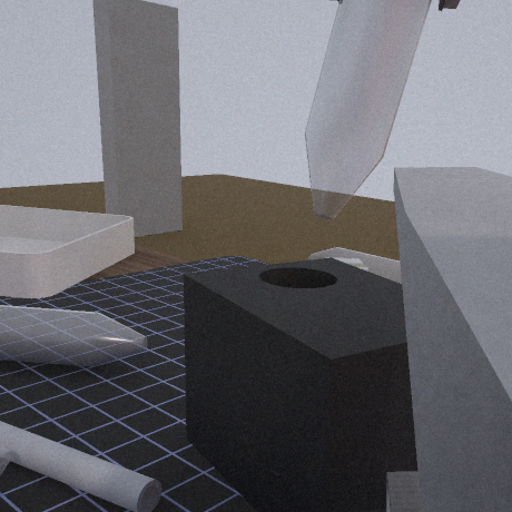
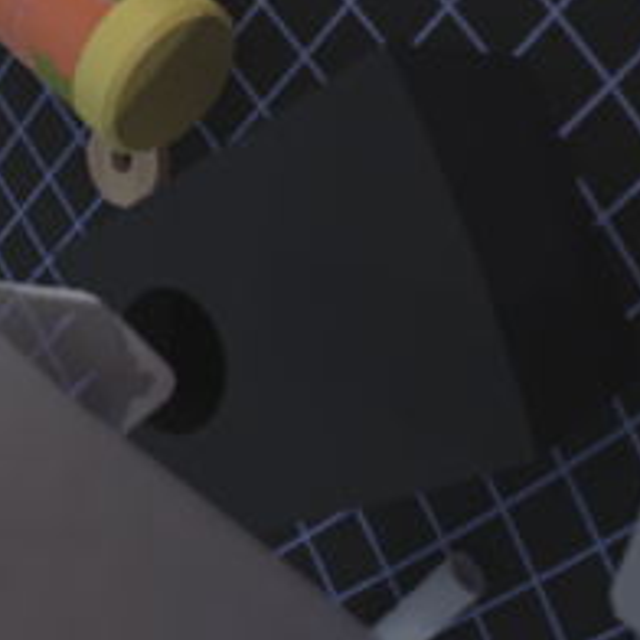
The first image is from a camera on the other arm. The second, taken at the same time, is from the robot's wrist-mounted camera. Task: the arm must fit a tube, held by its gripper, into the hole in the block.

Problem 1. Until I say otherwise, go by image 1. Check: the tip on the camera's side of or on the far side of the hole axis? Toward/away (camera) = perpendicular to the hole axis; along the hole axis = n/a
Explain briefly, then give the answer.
Image 1: tip at (323, 216), hole at (298, 277)
Image 2: tip at (158, 381), hole at (168, 361)
Let g be the gap along the axis, d the offset away from image 1's camera, and s the offset to the right in image 1
s ≈ 7.6 mm
In image 1 it looks 20.2 mm out along the axis: 0.97 g + 0.26 d = 20.2
In image 2 it looks 2.7 mm across the axis (down is positive): -0.5 d - 0.87 s = 2.7
Solving: g = 25.8 mm, d = -18.6 mm
Final answer: camera's side
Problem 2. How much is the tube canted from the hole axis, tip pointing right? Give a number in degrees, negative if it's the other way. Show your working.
Tip at (323, 216)
50 mm back along its center line: (369, 56)
If it were straight, that would be at (333, 49)
The difference has a component of 36.3 px right
At about 3.33 px/mm, that's 36.3 / 3.33 = 10.9 mm
Its back end leans asin(10.9 / 50) = 13° that way, so its tip points left
Final answer: -13
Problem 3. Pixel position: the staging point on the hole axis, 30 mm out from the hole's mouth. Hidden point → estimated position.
(302, 195)
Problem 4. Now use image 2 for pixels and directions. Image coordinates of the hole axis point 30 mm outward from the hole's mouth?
(60, 391)
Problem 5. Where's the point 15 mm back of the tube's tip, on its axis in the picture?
(100, 379)
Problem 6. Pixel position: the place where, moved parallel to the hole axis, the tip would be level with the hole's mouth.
(248, 354)
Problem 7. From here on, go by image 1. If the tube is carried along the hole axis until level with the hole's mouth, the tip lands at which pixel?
(319, 292)
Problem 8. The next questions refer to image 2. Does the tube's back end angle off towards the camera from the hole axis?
yes
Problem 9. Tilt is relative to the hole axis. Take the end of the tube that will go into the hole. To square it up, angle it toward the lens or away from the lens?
Toward the lens
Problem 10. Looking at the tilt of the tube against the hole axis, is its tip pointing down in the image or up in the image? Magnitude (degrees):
11 deg down
